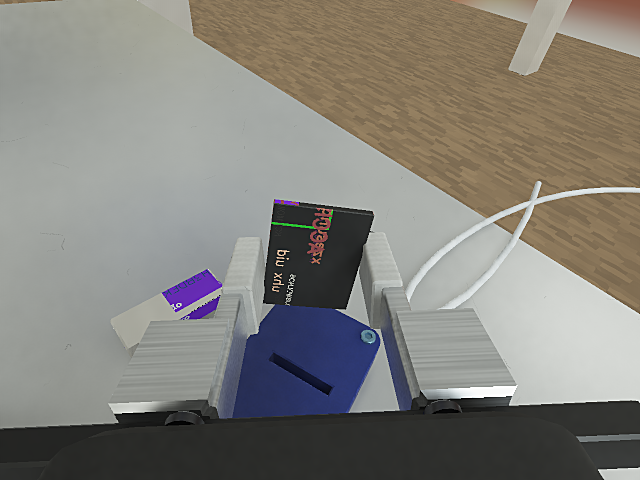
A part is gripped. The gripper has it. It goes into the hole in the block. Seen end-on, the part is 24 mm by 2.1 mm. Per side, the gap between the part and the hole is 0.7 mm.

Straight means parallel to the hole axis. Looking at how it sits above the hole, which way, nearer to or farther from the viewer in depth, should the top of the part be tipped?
Toward the viewer

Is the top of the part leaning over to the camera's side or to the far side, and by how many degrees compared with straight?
To the far side, 11 degrees.

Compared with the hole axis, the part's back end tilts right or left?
Right

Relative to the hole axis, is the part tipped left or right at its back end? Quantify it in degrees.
5° right

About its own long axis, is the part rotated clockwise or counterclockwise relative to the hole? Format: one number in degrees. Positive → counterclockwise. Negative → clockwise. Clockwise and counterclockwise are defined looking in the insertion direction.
32

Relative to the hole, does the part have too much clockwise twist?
No.

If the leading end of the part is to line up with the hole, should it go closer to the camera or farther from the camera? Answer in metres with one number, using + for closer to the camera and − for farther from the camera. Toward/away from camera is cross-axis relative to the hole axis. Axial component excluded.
0.0003

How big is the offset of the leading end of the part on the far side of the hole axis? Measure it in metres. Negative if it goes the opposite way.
0.0003

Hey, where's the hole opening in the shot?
[299, 372]

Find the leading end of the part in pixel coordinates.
[304, 304]

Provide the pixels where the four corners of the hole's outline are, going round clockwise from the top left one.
[273, 351], [332, 386], [328, 394], [268, 358]

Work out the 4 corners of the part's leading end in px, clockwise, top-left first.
[261, 298], [344, 305], [345, 310], [261, 303]

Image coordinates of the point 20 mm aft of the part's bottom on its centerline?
[316, 247]

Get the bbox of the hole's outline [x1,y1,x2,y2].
[268, 351, 332, 394]

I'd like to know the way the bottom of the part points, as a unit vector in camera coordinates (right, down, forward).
[-0.18, 0.81, 0.55]

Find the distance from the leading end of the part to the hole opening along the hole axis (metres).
0.0417

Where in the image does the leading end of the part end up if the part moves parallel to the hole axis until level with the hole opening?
[297, 371]

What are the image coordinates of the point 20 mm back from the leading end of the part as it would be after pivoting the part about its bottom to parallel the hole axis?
[309, 257]
